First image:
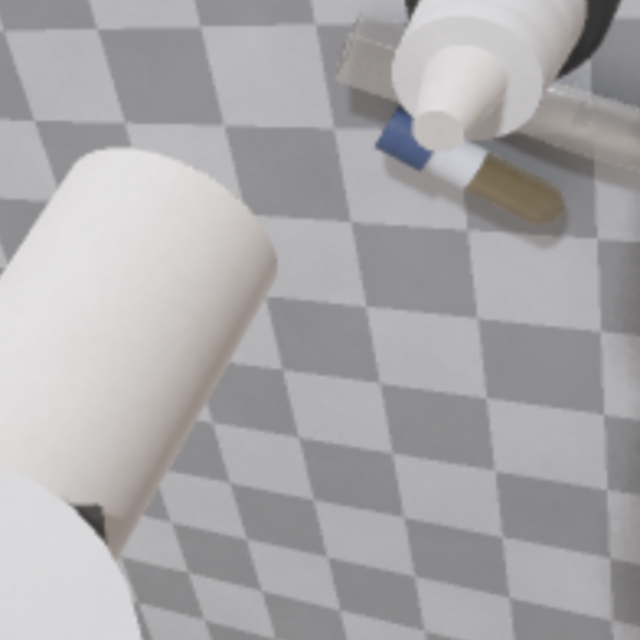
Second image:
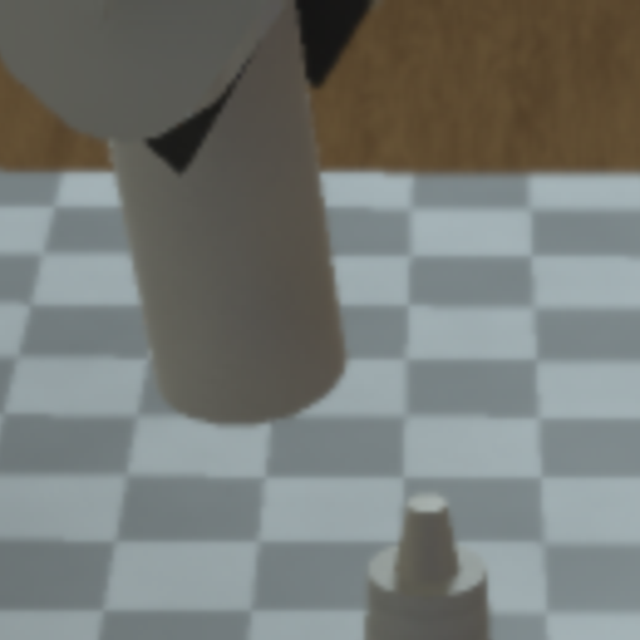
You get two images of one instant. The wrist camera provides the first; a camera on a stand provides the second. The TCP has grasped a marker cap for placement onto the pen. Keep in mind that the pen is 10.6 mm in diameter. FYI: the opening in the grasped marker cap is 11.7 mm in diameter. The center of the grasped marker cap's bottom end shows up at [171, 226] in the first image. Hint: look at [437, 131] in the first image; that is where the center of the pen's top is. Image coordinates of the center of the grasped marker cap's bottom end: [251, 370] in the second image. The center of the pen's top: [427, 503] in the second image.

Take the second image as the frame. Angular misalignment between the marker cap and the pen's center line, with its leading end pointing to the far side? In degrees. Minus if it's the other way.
10
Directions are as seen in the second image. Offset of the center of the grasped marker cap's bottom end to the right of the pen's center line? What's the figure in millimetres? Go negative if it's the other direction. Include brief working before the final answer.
Leading end at [251, 370], pen at [427, 503]
Gap along the axis ≈ 11.2 mm
Pushed straight on, it lands at [256, 502]
Its miss has a component of 170.4 px left
Scale that way ≈ 12.62 px/mm
Offset = 170.4 / 12.62 = 13.5 mm
=> -13.5
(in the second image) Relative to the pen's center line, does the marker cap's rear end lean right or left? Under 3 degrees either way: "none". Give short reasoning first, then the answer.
Leading end at [251, 370]
20 mm back along its center line: [212, 139]
If it were straight, that would be at [242, 115]
The difference has a component of 29.2 px left
At about 13.71 px/mm, that's 29.2 / 13.71 = 2.1 mm
Its rear end leans asin(2.1 / 20) = 6° that way, so its leading end points right
=> Left
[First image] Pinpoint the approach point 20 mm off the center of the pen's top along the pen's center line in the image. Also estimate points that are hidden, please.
[326, 343]
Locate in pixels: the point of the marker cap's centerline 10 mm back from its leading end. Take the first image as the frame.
[98, 346]
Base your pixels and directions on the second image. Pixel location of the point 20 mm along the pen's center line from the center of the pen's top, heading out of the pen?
[426, 262]
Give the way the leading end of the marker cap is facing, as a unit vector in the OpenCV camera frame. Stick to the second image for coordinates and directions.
[0.09, 0.66, 0.75]
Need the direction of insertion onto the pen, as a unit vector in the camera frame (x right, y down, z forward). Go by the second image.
[-0.01, 0.78, 0.62]
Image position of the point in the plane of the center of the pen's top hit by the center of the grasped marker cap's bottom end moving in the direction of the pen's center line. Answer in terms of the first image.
[238, 125]
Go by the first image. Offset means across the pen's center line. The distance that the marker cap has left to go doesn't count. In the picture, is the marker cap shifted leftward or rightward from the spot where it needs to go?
It's shifted leftward.
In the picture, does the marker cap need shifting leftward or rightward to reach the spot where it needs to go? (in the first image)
It needs shifting rightward.
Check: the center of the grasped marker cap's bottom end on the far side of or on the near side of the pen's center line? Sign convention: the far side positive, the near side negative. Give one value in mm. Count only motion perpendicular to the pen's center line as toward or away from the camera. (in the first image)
7.4
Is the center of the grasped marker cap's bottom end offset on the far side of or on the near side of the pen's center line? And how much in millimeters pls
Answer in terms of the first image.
7.4 mm to the far side
